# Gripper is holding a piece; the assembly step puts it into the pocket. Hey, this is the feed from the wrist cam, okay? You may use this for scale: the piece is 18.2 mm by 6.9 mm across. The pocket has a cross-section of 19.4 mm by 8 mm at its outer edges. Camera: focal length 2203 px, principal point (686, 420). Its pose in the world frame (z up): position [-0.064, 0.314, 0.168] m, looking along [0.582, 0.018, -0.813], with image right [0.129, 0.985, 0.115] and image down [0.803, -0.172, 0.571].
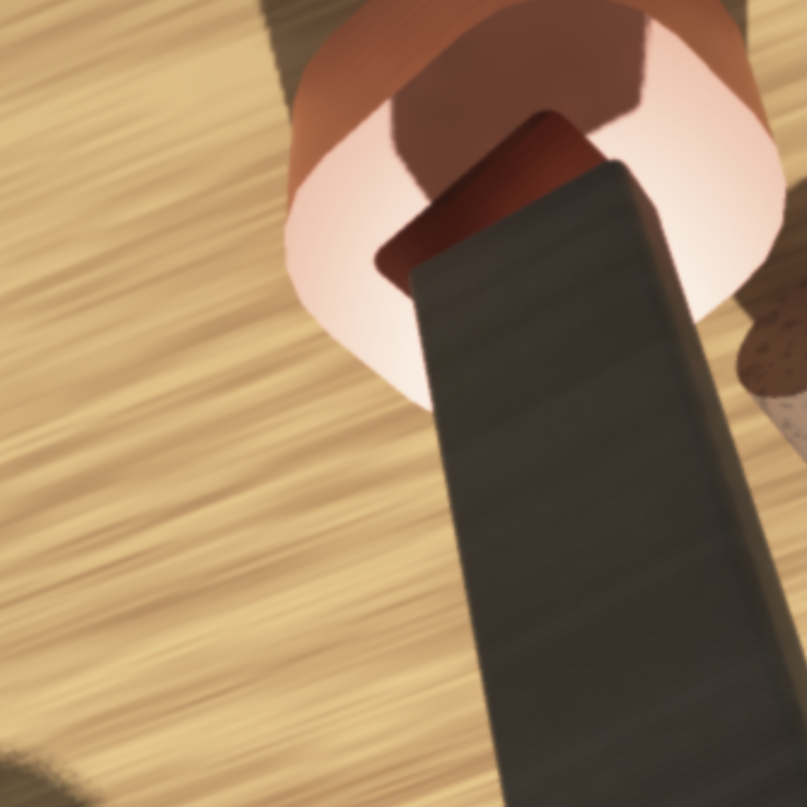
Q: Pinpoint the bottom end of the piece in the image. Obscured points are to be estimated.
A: (531, 239)
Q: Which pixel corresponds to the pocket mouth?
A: (491, 215)
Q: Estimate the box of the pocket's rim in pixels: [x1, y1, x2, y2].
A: [363, 100, 620, 323]
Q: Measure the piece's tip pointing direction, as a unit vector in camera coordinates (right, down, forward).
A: [-0.20, -0.65, 0.73]
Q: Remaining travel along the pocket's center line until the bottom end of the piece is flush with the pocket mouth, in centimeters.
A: 0.8 cm
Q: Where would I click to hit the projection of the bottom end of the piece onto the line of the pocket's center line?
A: (495, 265)
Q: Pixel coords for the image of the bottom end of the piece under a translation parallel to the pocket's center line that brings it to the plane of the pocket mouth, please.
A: (525, 189)
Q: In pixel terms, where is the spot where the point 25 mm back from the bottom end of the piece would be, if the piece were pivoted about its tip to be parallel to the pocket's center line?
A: (554, 436)
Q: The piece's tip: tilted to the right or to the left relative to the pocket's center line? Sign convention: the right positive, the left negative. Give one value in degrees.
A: -5
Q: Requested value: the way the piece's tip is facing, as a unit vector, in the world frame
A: [-0.12, -0.07, -0.99]
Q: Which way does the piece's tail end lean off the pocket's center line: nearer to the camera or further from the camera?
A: Further
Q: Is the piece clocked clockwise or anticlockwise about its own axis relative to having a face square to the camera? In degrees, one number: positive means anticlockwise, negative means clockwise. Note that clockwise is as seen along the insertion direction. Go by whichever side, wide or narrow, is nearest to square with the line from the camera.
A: 19
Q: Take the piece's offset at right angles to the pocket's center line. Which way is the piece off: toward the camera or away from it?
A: Toward the camera, 2 mm.
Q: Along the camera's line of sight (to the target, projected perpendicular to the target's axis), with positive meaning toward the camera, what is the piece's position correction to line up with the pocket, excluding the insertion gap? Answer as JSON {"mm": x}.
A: {"mm": -2}
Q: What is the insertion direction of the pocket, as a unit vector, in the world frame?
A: [0.00, 0.00, -1.00]
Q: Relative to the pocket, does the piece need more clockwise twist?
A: No.
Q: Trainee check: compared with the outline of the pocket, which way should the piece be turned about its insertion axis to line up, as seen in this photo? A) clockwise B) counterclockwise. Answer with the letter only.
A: B
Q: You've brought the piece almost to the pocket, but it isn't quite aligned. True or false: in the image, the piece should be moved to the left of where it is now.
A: True
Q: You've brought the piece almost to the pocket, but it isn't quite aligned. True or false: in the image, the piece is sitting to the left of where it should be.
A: False
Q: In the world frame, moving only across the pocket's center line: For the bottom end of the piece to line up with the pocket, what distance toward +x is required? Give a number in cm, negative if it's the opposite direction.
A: 0.2
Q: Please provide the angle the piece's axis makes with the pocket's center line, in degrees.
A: 8
